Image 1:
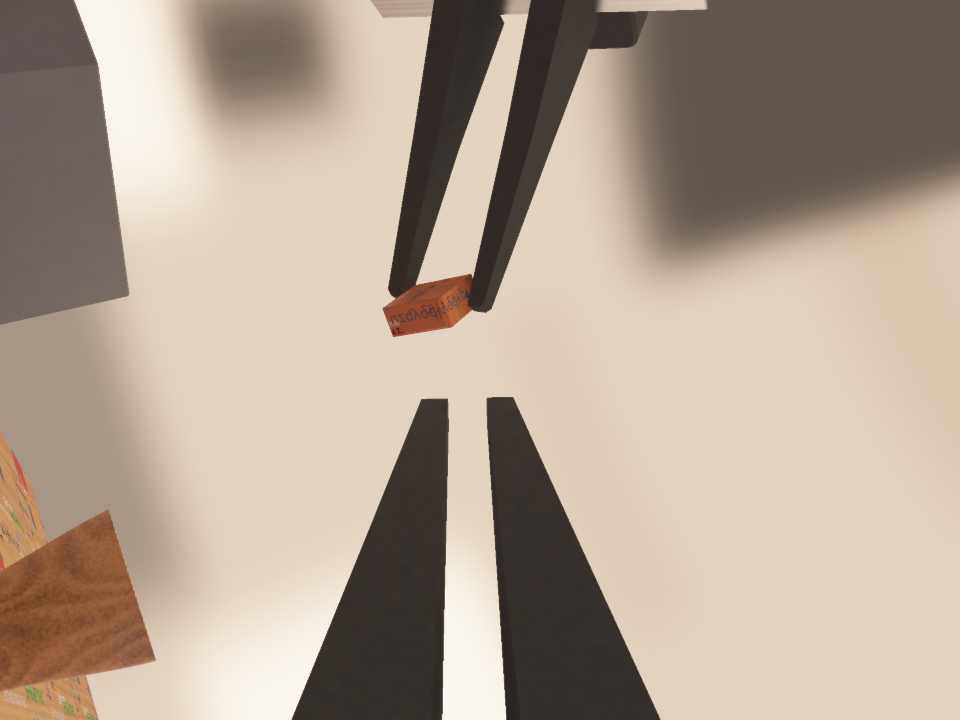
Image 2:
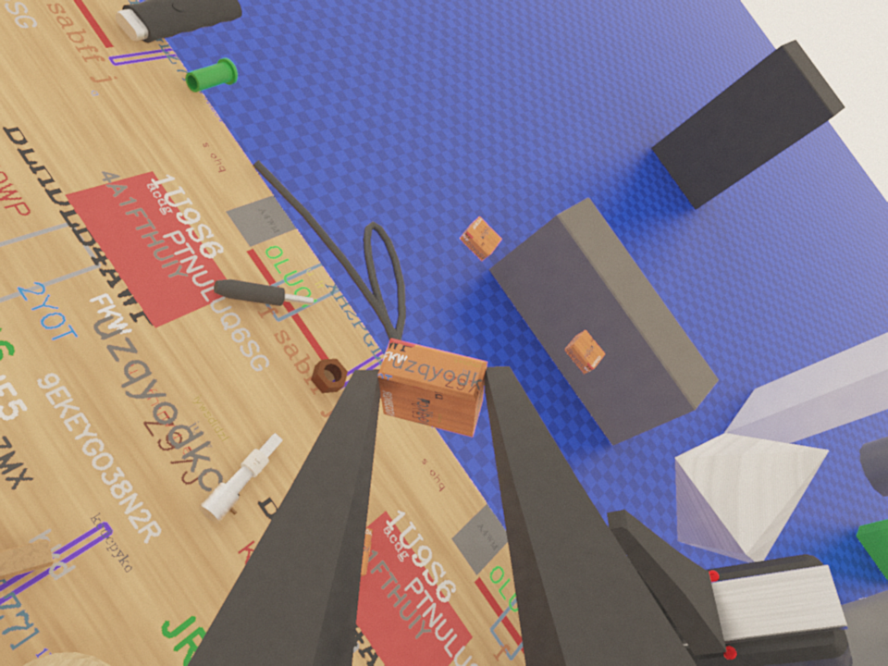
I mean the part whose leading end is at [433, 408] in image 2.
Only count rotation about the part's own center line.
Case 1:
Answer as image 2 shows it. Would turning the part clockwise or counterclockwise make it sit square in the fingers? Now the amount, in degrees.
17 degrees counterclockwise
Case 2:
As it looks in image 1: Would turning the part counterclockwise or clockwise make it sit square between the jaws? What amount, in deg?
17 degrees clockwise
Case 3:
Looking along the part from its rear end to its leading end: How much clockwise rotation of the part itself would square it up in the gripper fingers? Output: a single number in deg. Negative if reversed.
-17
